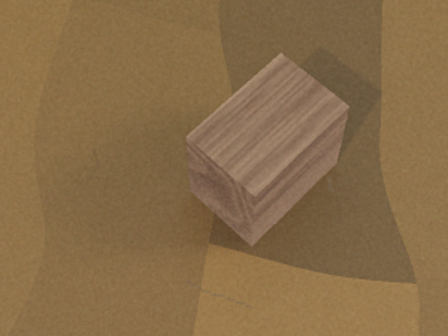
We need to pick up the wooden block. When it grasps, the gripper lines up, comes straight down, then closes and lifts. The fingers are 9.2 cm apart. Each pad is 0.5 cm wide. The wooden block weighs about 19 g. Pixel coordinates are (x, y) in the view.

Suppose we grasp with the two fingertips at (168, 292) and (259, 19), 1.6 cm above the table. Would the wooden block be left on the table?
Yes
